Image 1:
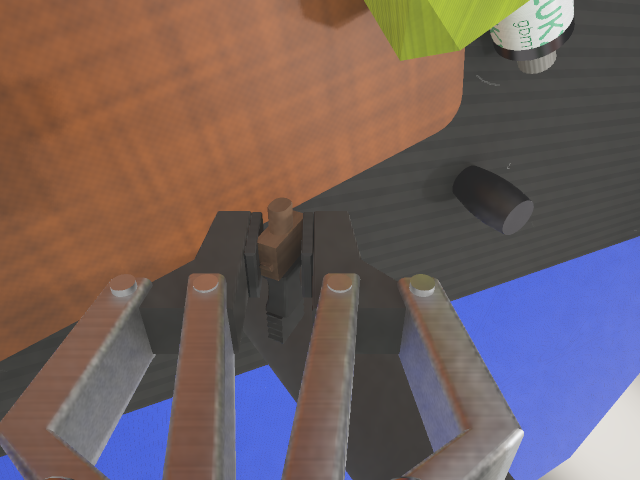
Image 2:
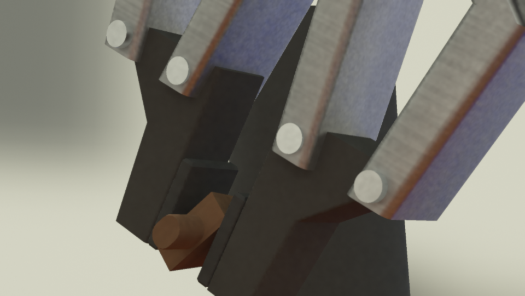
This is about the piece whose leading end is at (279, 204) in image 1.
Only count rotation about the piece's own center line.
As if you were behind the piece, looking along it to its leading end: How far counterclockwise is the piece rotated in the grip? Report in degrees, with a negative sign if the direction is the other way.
26
